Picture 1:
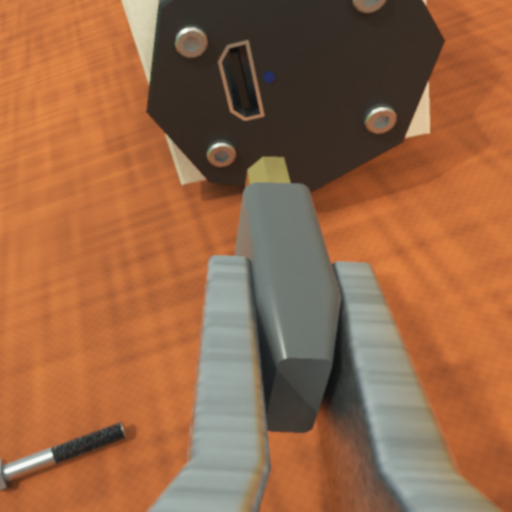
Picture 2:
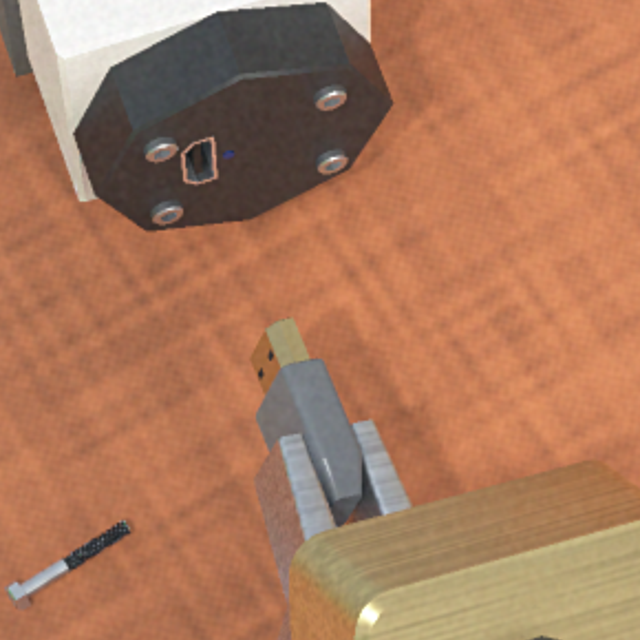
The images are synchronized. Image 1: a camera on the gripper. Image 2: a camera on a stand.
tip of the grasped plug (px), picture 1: (259, 198)
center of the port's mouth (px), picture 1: (240, 83)
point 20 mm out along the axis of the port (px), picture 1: (247, 141)
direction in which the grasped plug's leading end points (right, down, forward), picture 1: [0.03, -0.62, 0.79]
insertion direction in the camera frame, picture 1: [0.06, -0.63, 0.78]
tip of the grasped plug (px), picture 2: (269, 340)
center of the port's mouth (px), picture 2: (199, 162)
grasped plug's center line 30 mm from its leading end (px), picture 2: (333, 497)
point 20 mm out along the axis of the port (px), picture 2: (236, 264)
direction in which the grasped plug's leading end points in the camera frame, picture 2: [-0.37, -0.85, 0.37]
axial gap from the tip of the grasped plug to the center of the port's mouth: 34.9 mm
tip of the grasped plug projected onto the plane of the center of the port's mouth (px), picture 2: (203, 161)
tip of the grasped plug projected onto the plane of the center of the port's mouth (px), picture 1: (244, 83)
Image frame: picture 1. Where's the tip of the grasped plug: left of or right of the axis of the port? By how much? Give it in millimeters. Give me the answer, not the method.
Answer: right, 0.7 mm
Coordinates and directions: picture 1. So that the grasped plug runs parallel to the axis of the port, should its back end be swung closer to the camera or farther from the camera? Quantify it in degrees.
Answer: farther, 1 degree
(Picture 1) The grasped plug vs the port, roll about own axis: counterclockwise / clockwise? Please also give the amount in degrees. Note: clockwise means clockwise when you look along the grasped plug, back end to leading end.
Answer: clockwise, 18 degrees
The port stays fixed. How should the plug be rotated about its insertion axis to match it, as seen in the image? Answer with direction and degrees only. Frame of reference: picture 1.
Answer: counterclockwise 18 degrees
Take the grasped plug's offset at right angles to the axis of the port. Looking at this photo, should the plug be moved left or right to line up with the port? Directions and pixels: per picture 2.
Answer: It should be moved left.
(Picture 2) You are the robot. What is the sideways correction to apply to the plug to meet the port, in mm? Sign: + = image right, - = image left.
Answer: -0.7 mm
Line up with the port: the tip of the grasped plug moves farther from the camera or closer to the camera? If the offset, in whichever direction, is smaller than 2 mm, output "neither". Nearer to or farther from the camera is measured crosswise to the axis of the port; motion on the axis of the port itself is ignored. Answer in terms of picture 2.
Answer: neither
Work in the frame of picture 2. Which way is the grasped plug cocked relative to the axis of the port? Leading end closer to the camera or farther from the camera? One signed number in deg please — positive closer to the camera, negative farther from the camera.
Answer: 0
